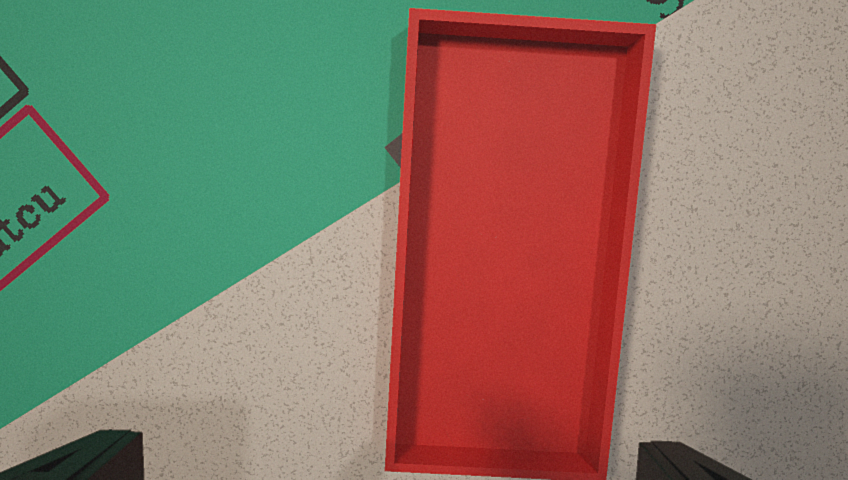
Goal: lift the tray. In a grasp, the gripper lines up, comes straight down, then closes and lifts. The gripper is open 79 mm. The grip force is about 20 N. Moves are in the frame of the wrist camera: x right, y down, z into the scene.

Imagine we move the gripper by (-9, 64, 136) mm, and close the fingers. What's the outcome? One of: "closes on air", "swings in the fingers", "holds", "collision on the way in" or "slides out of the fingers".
collision on the way in

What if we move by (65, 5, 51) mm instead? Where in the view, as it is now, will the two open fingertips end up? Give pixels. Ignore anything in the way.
(498, 396) and (784, 402)

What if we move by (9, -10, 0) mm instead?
(204, 413) and (691, 423)

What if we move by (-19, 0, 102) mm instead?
(260, 337) and (464, 342)
